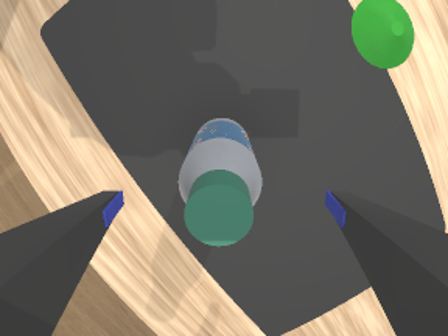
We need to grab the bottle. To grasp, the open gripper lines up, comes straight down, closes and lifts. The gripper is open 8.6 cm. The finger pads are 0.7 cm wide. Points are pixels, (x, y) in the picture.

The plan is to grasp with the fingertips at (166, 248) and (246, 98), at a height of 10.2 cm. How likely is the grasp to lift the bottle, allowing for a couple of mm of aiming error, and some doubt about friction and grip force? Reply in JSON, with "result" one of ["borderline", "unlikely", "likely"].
{"result": "borderline"}
